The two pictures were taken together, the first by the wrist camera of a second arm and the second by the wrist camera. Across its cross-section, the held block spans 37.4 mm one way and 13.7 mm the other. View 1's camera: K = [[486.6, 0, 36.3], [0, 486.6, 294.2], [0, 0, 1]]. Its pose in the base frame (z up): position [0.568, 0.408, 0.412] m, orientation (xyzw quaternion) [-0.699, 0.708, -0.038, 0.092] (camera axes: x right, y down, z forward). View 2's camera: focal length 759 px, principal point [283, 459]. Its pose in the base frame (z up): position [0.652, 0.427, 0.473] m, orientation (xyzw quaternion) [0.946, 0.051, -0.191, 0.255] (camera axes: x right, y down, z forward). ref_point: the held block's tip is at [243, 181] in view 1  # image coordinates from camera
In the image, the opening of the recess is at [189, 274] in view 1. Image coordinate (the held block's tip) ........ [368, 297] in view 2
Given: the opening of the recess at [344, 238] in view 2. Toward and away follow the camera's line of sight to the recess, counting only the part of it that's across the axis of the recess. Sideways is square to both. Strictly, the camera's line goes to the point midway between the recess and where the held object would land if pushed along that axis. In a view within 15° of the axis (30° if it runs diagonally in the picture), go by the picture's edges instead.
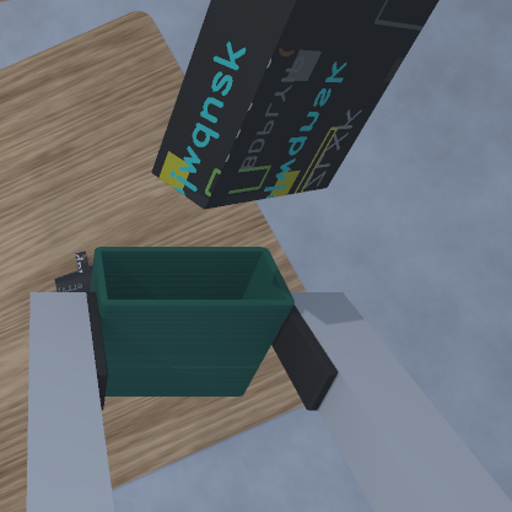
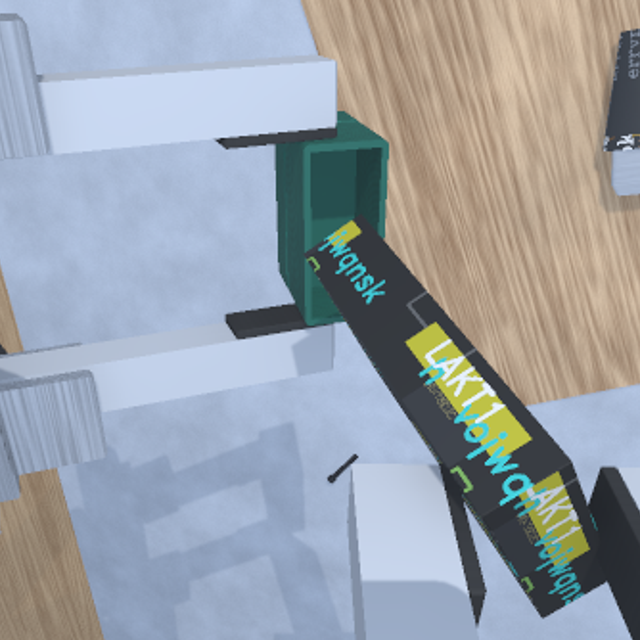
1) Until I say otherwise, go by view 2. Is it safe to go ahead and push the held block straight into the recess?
Not yet. Swing the held block's rear end 7° to the left and 10° toward the top of the picture, pivoting on its leading end. Roll it 30° clockwise, as seen from its rear end. Move the held block 1.6 mm to the right and 4.3 mm toward the top of the picture. Then slide it straight in.
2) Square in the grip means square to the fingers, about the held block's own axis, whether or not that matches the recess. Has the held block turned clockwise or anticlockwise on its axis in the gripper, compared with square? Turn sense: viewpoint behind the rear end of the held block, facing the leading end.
Anticlockwise
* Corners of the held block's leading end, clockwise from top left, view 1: [151, 173], [273, 159], [326, 188], [204, 210]
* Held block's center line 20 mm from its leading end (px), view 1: [294, 74]
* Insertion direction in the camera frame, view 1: [0.00, 0.70, 0.72]
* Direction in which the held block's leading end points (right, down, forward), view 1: [-0.17, 0.77, 0.61]
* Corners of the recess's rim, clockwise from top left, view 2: [310, 152], [382, 147], [374, 313], [311, 319]
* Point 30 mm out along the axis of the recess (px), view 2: [381, 283]
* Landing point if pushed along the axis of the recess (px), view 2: [337, 256]
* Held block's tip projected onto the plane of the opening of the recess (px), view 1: [209, 279]
